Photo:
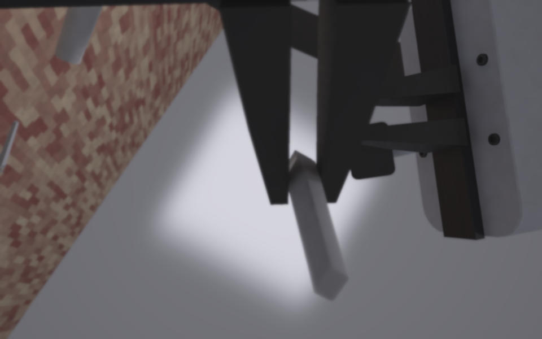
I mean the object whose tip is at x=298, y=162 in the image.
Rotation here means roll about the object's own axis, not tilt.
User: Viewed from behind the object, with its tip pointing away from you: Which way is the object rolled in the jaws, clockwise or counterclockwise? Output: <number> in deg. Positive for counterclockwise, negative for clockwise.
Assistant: -31
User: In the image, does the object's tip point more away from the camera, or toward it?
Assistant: away
